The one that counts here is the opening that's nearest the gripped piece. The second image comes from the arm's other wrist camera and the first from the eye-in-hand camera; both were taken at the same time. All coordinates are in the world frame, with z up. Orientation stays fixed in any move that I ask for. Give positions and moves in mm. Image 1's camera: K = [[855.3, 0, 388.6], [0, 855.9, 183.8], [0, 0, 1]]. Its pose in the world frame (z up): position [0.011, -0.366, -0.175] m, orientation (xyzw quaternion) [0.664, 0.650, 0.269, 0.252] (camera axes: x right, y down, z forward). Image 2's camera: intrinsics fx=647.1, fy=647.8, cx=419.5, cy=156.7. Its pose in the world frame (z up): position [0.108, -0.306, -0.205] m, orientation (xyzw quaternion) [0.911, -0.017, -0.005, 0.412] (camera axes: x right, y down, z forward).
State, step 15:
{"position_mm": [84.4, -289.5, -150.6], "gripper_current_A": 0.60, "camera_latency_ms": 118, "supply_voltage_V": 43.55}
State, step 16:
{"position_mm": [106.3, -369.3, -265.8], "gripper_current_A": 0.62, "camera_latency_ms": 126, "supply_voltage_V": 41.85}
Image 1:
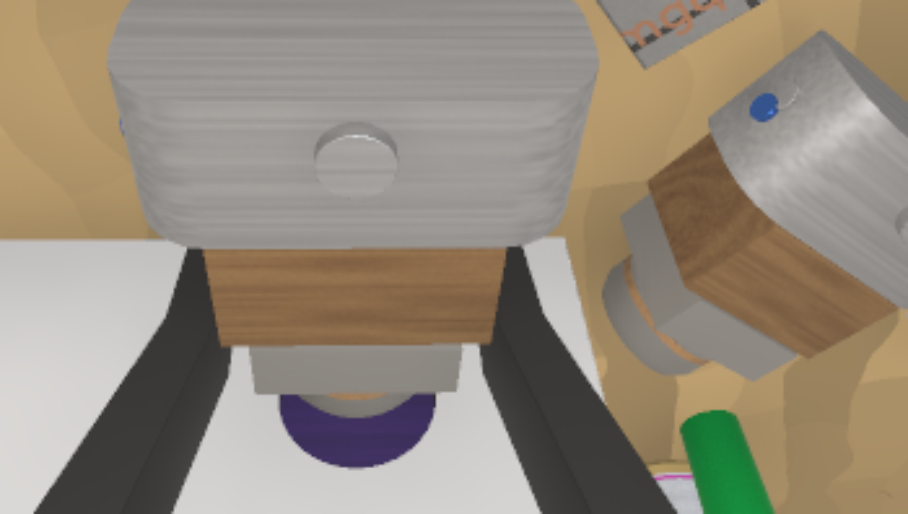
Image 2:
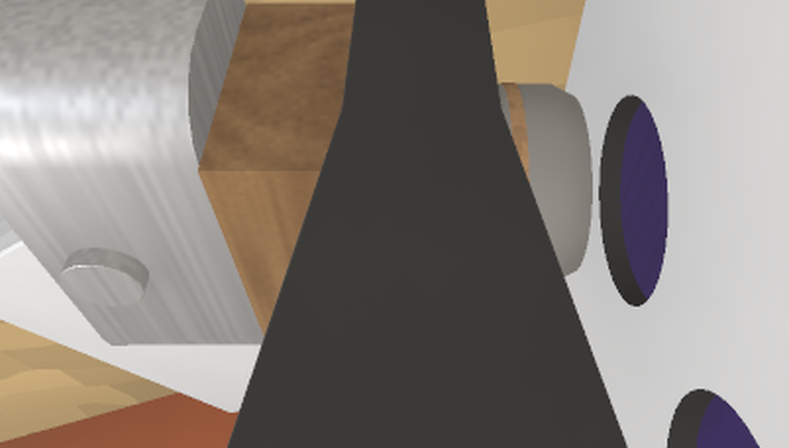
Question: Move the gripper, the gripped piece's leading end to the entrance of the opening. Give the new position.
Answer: [113.1, -369.4, -263.0]
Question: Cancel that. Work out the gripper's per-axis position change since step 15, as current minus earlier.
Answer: [21.9, -79.8, -115.2]
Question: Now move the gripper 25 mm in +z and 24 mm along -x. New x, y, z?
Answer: [82.3, -369.3, -240.8]
